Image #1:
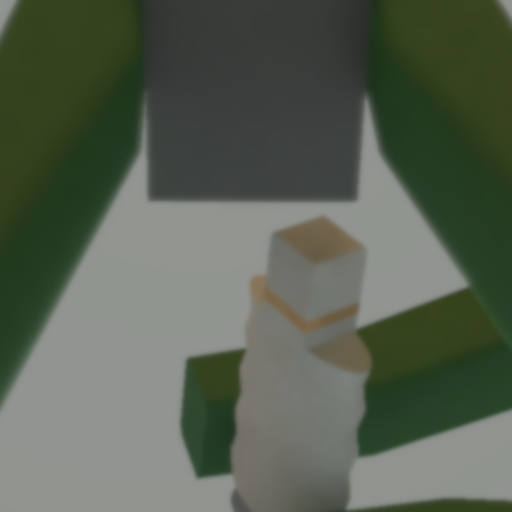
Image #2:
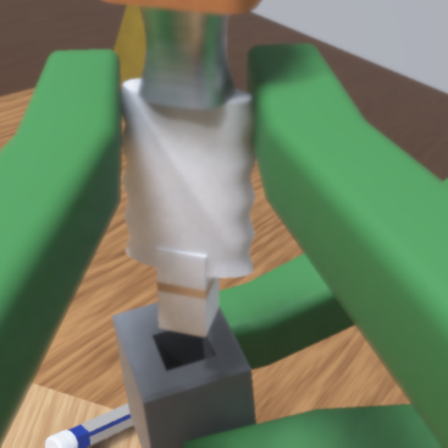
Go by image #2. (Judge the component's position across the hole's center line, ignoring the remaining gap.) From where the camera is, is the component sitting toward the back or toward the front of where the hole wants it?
front

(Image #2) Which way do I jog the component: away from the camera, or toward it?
away

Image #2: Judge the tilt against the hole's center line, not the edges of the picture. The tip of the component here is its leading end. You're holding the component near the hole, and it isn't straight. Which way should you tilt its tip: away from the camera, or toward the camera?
away

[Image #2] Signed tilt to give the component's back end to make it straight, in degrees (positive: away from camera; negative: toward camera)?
-6°

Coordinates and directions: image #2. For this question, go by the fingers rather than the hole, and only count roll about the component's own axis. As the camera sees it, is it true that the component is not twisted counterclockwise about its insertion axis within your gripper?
Yes

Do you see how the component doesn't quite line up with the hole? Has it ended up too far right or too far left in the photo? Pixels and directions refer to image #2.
It's ended up too far right.

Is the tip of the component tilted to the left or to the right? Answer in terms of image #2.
The tip is tilted to the left.

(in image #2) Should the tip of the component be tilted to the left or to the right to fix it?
The tip should be tilted to the right.

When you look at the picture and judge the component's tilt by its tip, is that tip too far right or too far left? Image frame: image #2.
The tip is too far left.

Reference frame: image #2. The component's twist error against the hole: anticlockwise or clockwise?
The twist error is clockwise.

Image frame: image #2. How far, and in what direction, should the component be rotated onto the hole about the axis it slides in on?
34 degrees counterclockwise

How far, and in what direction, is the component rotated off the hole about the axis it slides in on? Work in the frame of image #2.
34 degrees clockwise
